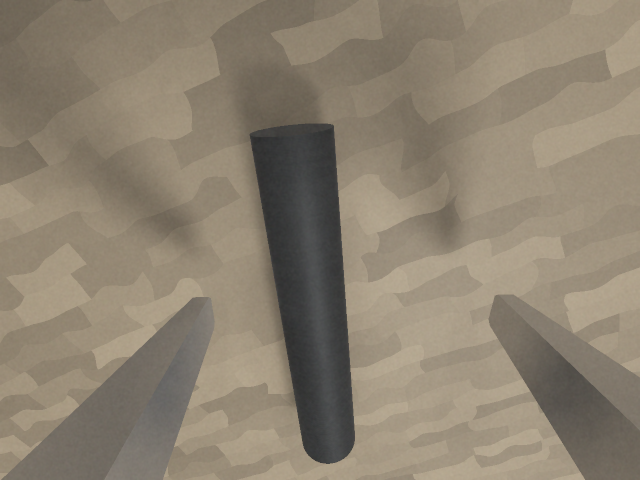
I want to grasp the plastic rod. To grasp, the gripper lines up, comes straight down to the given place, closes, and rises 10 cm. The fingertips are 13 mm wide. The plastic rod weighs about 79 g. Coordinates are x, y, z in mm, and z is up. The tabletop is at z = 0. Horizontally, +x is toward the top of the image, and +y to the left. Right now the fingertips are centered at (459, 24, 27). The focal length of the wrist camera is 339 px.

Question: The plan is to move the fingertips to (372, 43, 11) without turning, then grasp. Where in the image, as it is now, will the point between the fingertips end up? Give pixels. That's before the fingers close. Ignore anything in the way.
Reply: (306, 429)

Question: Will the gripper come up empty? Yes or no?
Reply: No

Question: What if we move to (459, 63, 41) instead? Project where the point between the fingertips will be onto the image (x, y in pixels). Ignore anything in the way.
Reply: (240, 336)
